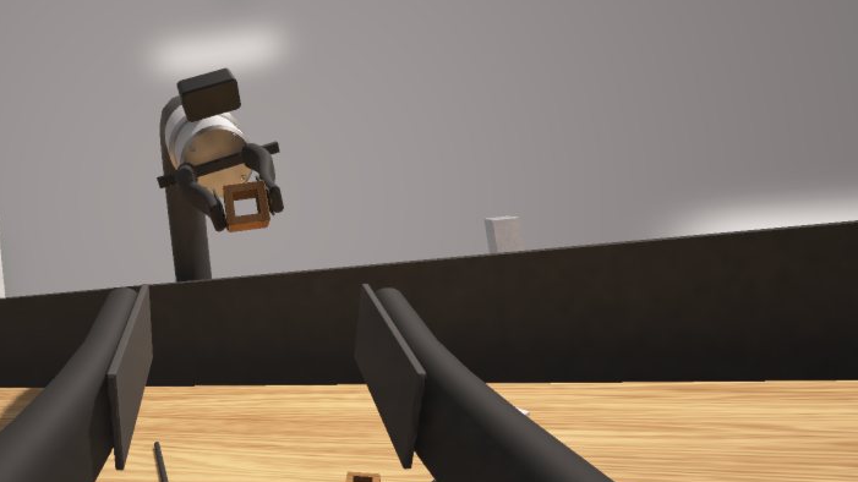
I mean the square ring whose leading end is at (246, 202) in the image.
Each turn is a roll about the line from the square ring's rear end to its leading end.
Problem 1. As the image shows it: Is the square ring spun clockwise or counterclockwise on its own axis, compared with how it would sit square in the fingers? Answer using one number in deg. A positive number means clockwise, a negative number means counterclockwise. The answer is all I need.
+11
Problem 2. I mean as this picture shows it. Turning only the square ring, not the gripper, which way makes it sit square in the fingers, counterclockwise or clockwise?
counterclockwise
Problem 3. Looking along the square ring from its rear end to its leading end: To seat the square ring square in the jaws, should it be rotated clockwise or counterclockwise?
clockwise
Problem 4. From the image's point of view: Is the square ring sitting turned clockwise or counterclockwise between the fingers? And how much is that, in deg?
clockwise, 11 degrees
